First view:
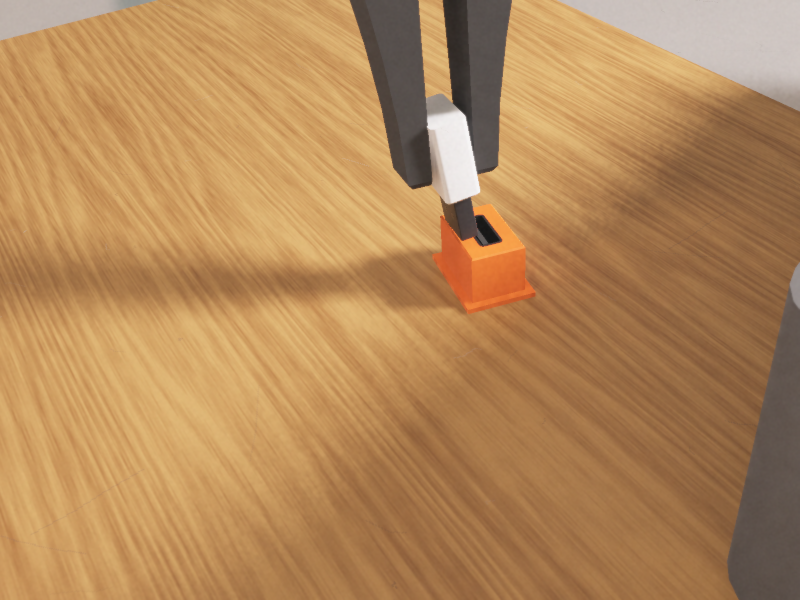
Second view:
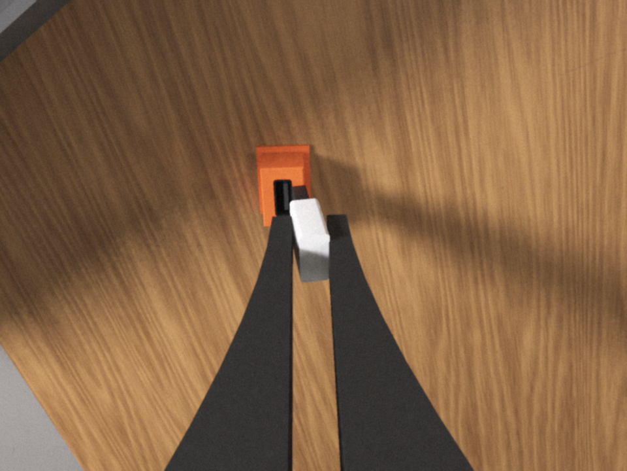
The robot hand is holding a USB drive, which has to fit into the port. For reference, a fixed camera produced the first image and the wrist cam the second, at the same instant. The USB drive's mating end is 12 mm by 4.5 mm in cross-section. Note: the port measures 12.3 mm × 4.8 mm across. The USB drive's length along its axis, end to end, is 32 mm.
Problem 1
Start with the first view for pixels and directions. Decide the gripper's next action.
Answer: Tilt the USB drive's back end 8.7° right, pivoting on its leading end. Shift the USB drive 4.9 mm right and 1.6 mm away from the camera. Then push it straight in.
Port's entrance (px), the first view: (481, 230)
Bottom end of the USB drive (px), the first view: (461, 227)
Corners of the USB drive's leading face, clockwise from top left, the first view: (444, 219), (461, 213), (479, 235), (461, 242)
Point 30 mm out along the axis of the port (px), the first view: (479, 120)
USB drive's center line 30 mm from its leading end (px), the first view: (437, 118)
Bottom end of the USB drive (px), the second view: (299, 201)
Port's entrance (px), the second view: (283, 198)
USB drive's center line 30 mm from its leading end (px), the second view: (313, 255)
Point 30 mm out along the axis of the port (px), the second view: (281, 246)
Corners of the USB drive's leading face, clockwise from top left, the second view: (291, 185), (305, 184), (306, 216), (292, 217)
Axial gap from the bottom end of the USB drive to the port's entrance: 2.1 mm
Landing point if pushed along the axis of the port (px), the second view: (299, 198)
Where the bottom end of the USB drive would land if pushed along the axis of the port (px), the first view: (461, 234)

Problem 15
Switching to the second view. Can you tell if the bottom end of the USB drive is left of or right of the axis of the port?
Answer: Right

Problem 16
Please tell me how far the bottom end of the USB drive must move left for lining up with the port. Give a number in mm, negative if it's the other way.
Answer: 5.2
